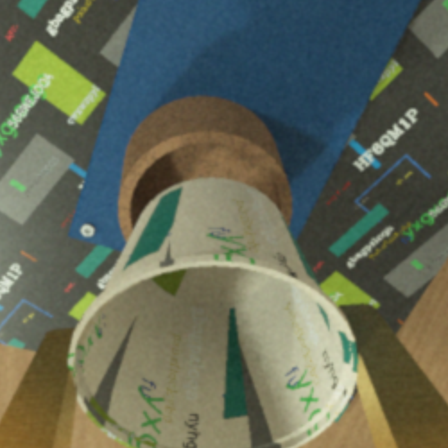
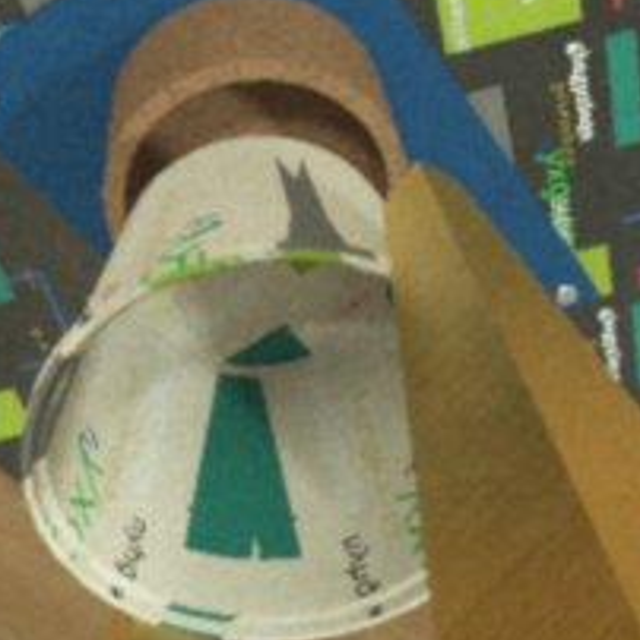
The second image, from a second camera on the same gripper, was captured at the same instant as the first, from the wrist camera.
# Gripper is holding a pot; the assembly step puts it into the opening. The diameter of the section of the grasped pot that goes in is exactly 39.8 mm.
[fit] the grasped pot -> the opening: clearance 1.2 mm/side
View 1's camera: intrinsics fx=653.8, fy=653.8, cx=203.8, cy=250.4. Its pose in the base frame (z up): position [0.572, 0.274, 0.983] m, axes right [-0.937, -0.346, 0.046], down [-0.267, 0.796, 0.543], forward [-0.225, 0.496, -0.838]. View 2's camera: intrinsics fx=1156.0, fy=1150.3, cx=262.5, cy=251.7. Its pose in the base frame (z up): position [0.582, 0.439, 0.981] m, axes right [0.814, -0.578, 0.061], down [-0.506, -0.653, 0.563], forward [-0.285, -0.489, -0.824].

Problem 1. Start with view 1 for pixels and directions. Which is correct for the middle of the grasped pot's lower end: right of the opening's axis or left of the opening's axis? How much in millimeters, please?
0.6 mm right
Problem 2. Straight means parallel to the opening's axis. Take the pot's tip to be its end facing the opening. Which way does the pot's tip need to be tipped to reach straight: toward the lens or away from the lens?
Away from the lens, by 2°.
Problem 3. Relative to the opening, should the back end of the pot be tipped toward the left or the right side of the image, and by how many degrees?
Toward the right side, 3 degrees
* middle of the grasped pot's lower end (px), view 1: [211, 245]
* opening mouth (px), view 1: [205, 213]
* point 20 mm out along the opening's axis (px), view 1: [209, 252]
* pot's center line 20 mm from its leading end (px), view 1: [211, 294]
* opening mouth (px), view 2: [257, 199]
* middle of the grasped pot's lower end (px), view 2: [258, 259]
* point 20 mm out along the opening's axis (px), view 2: [265, 272]
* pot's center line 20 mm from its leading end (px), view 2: [266, 336]
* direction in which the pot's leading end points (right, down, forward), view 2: [-0.06, -0.51, 0.86]
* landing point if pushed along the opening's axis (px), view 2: [252, 201]
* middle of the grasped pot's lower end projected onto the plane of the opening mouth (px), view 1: [208, 214]
